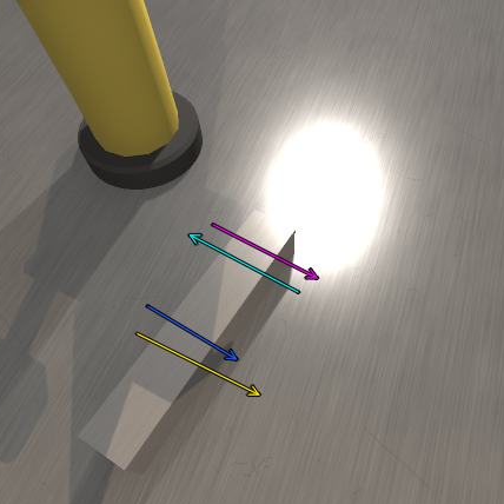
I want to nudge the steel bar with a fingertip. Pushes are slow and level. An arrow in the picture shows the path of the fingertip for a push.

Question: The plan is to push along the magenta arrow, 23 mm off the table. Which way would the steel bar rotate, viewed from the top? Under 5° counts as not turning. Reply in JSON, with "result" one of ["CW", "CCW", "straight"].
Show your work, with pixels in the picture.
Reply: The push goes from (212, 224) to (316, 277).
In the picture, it goes mostly right.
The center of mass is at (203, 330). Projected to the push's height, it's at (200, 324).
The push's line passes above the center of mass.
Pushing right, above the center of mass, turns it clockwise.
Answer: {"result": "CW"}
